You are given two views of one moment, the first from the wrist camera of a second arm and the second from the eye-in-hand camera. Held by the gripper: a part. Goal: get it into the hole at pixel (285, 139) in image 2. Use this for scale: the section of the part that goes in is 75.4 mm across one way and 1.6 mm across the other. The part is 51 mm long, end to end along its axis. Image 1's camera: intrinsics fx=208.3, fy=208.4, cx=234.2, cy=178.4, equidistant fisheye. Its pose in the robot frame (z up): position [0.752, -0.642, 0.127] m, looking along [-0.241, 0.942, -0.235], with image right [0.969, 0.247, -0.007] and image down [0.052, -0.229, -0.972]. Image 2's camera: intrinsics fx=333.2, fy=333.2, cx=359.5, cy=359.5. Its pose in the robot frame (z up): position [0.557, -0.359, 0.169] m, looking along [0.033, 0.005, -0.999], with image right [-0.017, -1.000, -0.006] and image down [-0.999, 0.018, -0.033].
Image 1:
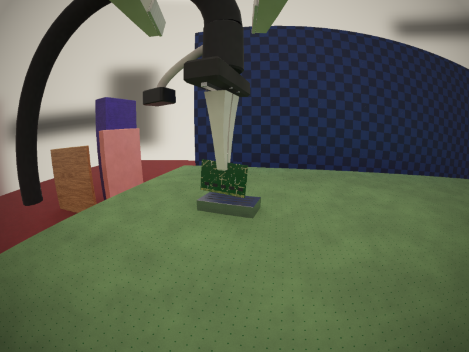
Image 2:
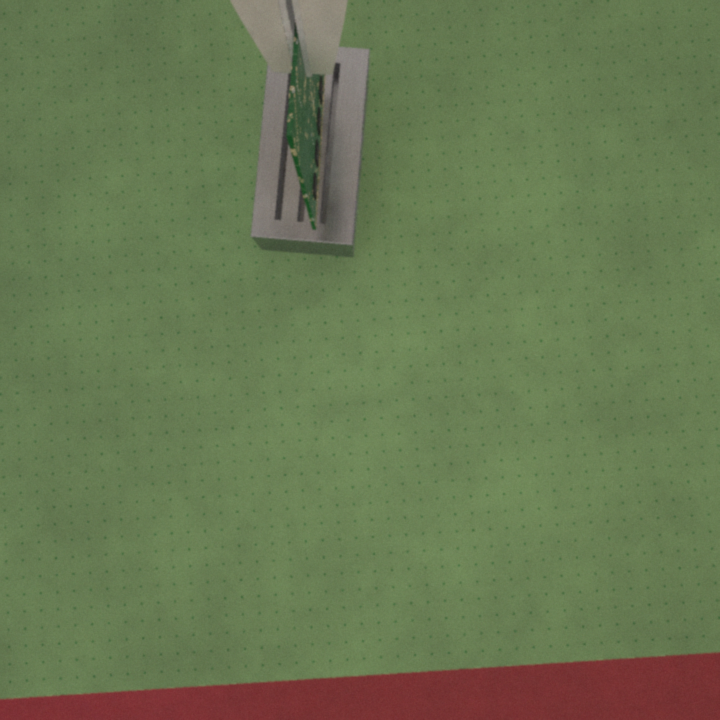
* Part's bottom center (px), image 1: (222, 193)
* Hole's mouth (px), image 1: (231, 196)
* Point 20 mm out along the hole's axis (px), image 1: (231, 184)
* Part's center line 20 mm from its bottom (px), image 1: (222, 181)
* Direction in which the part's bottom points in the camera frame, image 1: [-0.08, 0.96, 0.26]
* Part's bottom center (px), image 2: (319, 148)
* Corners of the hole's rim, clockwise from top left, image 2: (289, 59), (296, 59), (281, 219), (274, 219)
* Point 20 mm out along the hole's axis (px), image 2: (274, 104)
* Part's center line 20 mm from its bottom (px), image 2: (313, 109)
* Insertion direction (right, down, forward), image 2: [0.01, 0.03, 1.00]
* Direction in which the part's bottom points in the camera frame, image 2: [0.00, 0.12, 0.99]
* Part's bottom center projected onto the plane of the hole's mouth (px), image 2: (322, 162)
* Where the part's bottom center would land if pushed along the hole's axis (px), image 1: (222, 199)

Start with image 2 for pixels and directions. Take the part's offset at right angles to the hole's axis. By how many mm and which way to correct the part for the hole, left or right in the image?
13.7 mm left

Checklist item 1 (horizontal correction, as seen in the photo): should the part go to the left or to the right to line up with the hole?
Left

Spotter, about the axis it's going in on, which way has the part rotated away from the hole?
Counterclockwise

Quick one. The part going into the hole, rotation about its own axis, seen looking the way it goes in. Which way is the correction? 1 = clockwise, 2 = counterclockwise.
1

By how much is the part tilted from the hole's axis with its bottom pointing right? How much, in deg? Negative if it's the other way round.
-2

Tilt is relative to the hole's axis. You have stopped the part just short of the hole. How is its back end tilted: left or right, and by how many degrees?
Right, 2°

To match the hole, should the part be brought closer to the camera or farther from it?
Farther

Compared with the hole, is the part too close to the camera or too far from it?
Too close

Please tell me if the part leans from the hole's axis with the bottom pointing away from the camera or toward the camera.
Toward
